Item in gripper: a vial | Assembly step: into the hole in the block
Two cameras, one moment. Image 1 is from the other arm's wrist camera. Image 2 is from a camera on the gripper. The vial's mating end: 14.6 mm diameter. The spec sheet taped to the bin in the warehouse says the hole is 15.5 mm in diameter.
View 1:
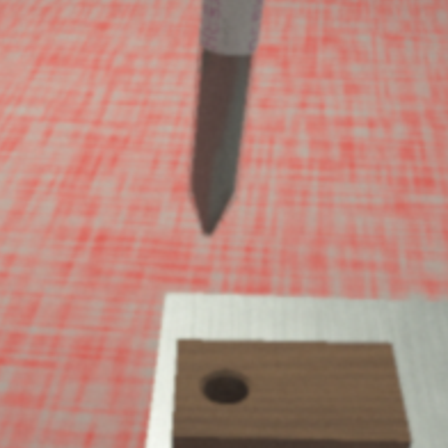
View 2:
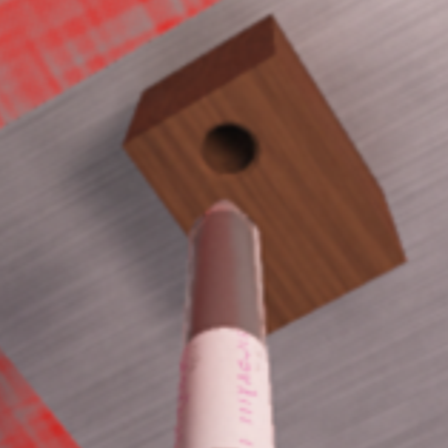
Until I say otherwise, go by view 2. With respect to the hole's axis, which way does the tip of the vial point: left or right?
Left

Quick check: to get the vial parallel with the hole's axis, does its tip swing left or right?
Right

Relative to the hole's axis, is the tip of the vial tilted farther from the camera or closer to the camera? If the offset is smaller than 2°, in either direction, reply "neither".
Closer

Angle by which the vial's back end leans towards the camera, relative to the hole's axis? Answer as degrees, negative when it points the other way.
-5

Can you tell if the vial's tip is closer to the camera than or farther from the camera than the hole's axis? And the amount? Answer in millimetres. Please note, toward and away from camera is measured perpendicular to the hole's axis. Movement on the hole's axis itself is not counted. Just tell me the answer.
Closer, 8.3 mm

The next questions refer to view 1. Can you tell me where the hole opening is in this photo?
x=226, y=386

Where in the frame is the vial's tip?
x=207, y=234

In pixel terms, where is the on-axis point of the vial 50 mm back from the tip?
x=228, y=43

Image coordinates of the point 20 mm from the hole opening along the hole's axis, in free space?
x=228, y=335

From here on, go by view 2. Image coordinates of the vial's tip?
x=223, y=206

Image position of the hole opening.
x=228, y=151

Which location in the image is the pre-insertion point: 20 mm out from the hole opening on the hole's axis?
x=226, y=181

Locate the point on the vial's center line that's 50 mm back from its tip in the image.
x=223, y=362

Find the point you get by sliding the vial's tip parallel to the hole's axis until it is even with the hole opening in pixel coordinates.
x=229, y=124

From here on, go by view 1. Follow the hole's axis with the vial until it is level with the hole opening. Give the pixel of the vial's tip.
x=205, y=377
